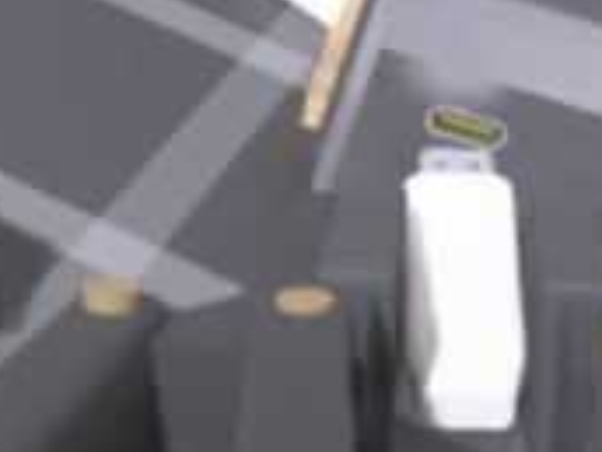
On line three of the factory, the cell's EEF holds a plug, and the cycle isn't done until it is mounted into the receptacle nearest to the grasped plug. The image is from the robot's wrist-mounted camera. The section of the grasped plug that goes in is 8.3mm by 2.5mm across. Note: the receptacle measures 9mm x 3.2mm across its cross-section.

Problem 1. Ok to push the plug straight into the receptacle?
No. Tilt the plug's back end 3° to the left and 3° toward the viewer, pivoting on its tip. Roll it 16° clockwise, as seen from its back end. Move the plug 1.1 mm to the right. Then guide it straight in.
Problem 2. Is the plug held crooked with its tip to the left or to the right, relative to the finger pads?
Left
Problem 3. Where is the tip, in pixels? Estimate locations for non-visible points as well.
(456, 157)
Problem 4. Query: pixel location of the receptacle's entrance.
(466, 128)
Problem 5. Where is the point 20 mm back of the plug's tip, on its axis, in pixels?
(460, 270)
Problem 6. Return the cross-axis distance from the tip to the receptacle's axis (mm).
1.1
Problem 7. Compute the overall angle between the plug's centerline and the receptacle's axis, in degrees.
4
